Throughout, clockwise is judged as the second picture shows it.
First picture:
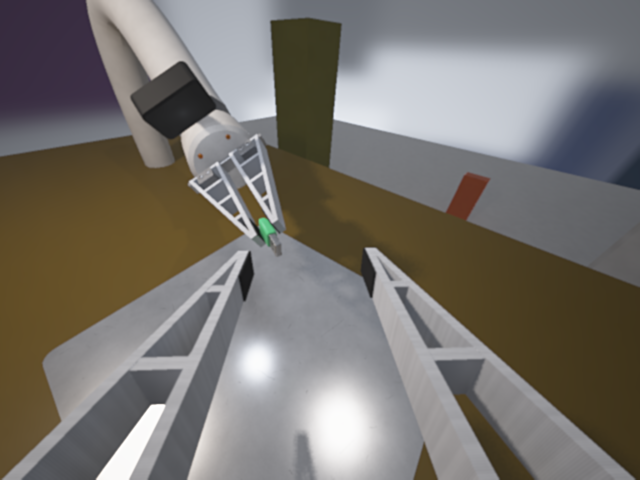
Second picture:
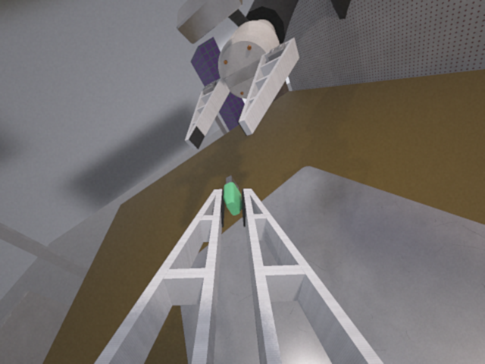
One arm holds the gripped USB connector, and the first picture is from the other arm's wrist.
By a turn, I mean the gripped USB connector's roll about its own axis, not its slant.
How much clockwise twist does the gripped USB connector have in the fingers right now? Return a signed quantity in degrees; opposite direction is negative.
-28

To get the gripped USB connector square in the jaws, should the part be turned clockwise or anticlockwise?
Clockwise

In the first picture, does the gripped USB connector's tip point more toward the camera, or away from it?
Toward
